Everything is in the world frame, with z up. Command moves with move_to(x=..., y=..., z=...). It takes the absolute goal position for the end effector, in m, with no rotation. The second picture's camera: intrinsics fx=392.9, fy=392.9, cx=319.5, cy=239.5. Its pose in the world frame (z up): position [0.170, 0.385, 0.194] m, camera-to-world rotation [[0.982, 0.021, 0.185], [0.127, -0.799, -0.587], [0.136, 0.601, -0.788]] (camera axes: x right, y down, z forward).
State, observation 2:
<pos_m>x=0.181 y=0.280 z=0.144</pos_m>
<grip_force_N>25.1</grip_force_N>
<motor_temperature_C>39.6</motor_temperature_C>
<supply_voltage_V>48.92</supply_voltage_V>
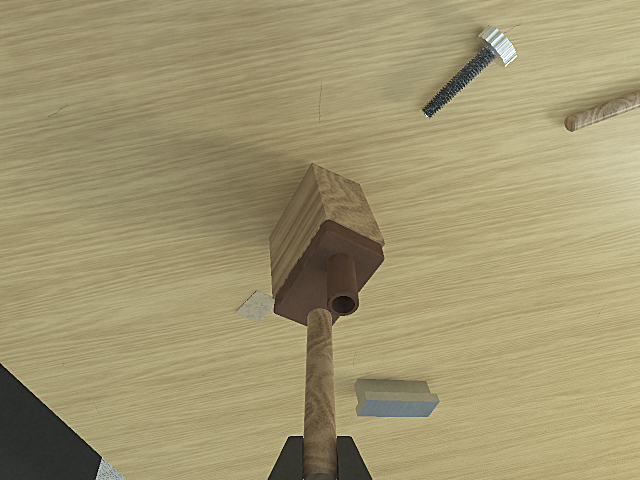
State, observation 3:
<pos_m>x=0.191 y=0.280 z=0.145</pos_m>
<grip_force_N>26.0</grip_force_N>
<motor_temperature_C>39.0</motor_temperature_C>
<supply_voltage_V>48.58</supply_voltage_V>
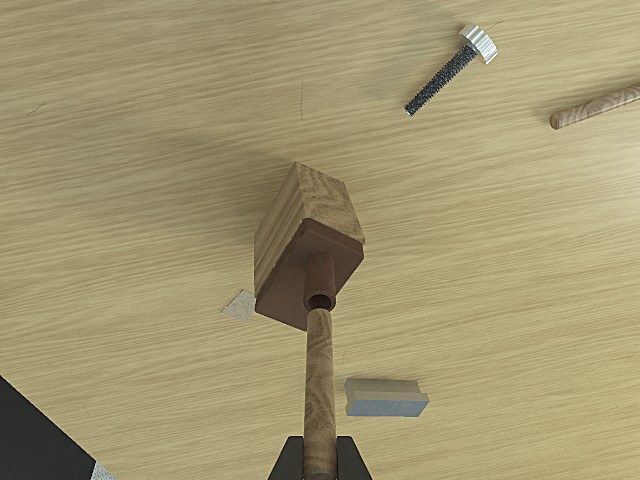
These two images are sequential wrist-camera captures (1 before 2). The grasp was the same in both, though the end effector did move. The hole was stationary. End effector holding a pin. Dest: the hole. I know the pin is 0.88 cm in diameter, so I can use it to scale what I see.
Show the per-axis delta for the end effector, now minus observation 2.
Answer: x=0.010 y=0.000 z=0.001

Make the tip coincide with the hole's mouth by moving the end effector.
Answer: move_to(x=0.192, y=0.280, z=0.138)

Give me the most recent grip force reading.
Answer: 26.0 N
